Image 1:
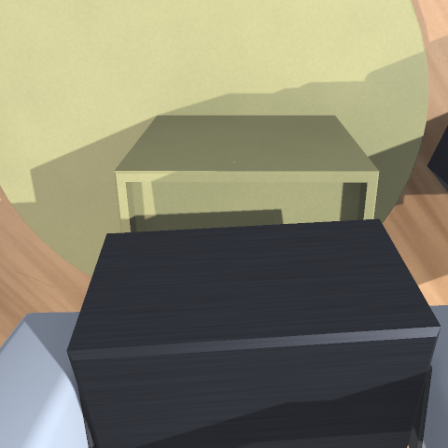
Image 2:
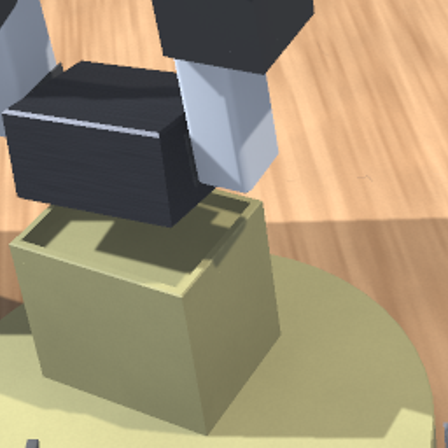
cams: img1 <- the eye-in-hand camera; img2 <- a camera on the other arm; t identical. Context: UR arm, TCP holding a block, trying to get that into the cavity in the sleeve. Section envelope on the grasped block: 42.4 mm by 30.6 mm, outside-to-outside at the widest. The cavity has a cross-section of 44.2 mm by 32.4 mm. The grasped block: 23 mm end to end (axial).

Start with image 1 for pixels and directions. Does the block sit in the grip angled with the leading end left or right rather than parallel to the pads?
left

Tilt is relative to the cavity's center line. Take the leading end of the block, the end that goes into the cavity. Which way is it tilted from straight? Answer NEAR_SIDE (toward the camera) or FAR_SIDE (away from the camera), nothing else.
NEAR_SIDE

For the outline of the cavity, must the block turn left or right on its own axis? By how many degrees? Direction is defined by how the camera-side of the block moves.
right, 1 degree

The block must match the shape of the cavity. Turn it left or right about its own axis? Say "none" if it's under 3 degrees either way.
none

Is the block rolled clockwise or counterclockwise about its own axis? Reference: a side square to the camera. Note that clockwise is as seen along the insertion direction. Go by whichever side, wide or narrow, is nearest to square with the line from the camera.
clockwise

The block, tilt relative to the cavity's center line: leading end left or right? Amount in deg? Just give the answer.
left, 4 degrees

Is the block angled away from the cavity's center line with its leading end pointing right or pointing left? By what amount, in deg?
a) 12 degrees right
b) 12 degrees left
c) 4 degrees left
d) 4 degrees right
c

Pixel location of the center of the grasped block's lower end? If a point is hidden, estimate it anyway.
(246,295)

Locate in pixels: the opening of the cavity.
(246,258)

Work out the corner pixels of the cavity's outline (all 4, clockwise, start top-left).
(125,182), (367,182), (352,326), (140,325)

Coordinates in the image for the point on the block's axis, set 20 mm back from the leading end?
(256,404)

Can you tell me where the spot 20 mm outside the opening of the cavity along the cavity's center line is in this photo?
(246,330)

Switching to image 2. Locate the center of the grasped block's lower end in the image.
(130,183)

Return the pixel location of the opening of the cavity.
(136,221)

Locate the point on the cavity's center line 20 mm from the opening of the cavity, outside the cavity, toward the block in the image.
(122,152)

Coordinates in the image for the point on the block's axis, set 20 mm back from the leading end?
(118,105)

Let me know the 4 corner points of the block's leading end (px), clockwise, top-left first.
(22,198), (94,144), (237,168), (171,228)

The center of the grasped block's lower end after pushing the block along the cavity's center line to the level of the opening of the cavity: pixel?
(137,219)

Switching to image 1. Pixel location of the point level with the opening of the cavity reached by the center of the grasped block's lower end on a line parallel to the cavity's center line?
(246,261)
